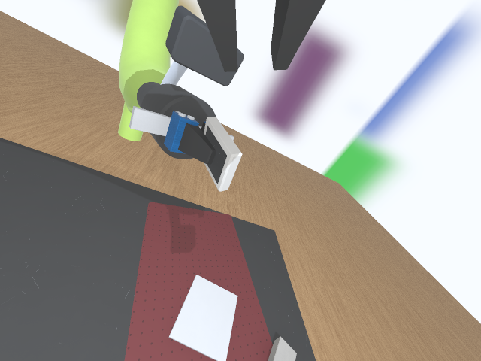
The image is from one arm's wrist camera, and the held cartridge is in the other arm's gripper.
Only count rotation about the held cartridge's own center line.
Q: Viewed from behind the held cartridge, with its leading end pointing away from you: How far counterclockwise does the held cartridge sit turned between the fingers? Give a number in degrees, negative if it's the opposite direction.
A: -17.9
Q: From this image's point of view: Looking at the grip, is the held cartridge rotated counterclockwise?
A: Yes
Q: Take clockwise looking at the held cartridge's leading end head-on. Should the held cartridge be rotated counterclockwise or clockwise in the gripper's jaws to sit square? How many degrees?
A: 17.9 deg clockwise
